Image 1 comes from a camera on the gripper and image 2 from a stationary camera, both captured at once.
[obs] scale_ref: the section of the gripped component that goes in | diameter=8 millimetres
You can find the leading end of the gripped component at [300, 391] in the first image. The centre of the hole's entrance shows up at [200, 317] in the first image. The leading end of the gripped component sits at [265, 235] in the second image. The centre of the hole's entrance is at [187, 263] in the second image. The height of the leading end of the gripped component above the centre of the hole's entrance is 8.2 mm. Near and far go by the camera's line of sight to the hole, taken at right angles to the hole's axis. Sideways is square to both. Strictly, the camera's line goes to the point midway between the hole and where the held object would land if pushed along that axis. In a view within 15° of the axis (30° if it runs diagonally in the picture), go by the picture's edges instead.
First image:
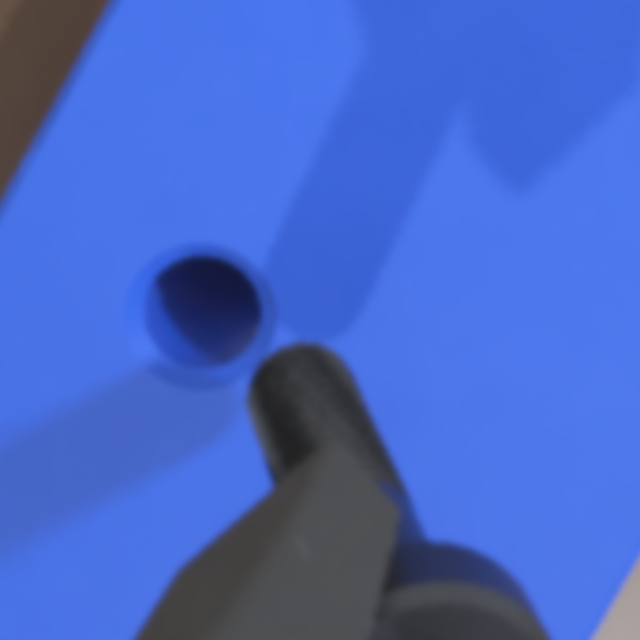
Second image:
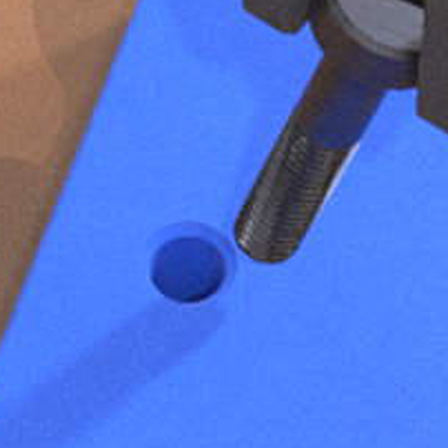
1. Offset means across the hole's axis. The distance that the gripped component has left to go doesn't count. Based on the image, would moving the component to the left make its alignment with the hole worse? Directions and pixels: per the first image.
No
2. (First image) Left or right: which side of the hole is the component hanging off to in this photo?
right
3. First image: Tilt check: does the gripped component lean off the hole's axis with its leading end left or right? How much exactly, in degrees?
Left, 14°
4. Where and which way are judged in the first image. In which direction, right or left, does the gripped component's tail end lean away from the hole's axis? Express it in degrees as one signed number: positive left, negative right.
-14
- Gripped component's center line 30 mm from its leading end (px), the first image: [374, 580]
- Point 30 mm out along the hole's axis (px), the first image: [128, 471]
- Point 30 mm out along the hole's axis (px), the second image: [188, 119]
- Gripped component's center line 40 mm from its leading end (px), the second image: [378, 32]
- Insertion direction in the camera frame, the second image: [-0.02, 0.53, 0.85]
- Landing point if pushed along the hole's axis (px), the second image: [263, 272]
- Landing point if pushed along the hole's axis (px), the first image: [311, 353]
